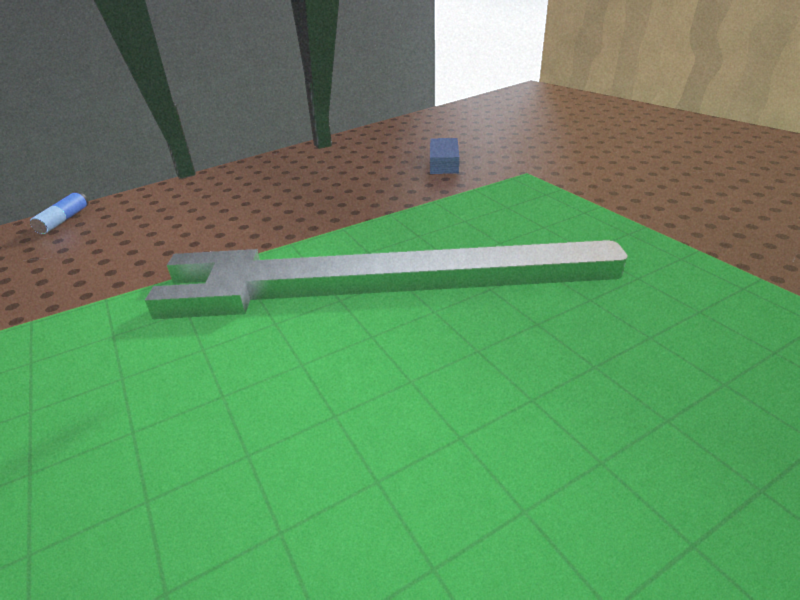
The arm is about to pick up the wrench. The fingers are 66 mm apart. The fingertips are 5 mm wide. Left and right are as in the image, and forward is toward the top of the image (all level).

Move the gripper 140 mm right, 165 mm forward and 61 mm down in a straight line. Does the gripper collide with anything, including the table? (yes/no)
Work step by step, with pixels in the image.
Path of the gripper's tip: (258, 159) to (476, 152)
Height above the table: 85 mm to 25 mm
Nothing is in the way.
Answer: no
